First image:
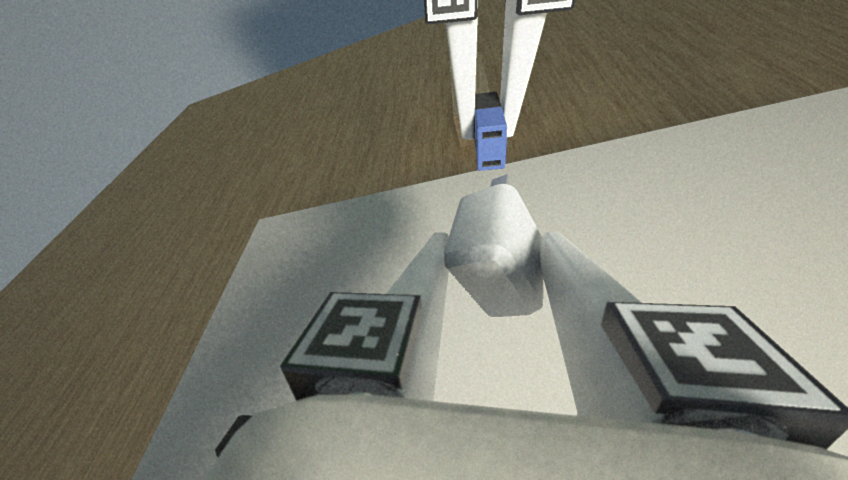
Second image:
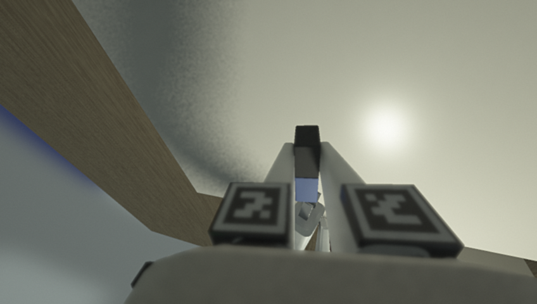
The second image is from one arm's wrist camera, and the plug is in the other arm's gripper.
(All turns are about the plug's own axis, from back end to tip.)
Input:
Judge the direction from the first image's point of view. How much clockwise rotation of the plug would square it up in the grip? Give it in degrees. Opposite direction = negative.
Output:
28
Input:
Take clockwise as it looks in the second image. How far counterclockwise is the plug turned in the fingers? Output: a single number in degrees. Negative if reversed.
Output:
-28
